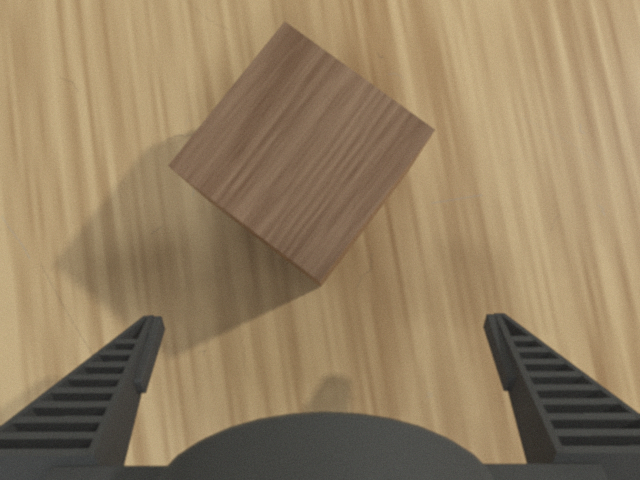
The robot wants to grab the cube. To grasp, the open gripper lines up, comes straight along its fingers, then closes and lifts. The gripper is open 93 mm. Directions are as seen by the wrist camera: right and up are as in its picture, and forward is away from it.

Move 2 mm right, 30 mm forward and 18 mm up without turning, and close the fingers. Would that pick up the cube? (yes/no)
no
